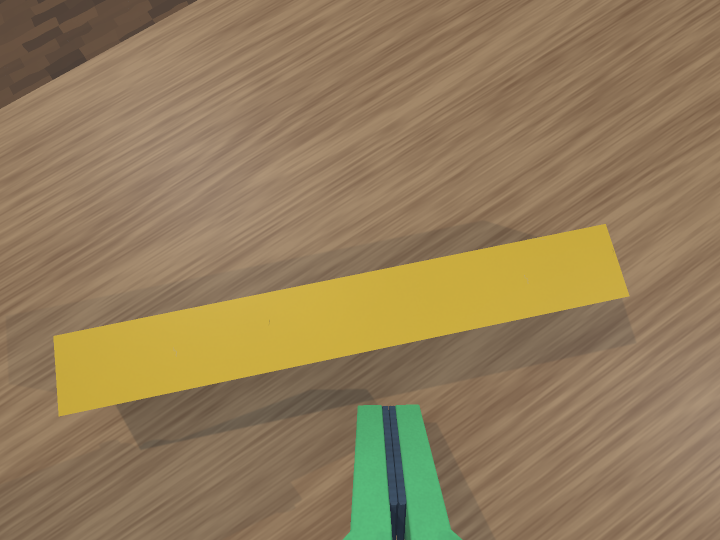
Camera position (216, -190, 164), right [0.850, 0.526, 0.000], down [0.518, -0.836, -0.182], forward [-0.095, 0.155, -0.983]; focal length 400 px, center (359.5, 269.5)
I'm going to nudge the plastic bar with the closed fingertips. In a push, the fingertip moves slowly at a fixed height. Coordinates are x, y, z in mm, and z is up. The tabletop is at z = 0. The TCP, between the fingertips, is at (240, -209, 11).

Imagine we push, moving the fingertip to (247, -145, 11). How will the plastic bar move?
It slides, and turns counterclockwise by about 10° (seen from above).

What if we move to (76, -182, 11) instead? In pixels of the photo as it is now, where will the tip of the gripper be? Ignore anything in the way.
(82, 145)

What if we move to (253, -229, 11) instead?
(392, 495)
